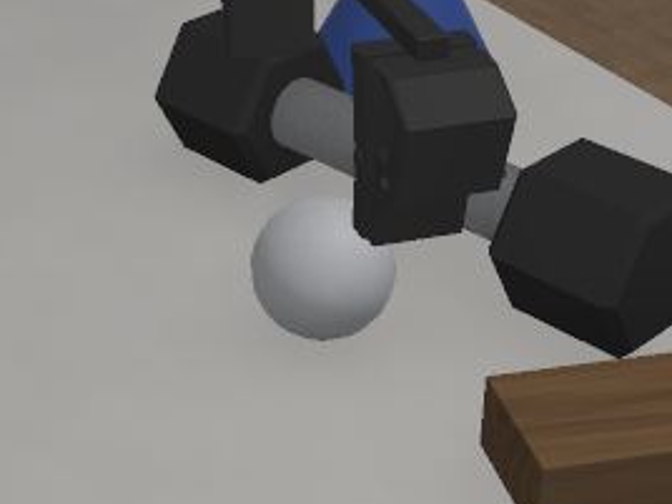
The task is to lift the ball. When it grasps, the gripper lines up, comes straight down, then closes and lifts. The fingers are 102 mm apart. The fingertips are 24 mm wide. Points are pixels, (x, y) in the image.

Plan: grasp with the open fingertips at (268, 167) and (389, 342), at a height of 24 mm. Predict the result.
It's held firmly, and lifts cleanly.
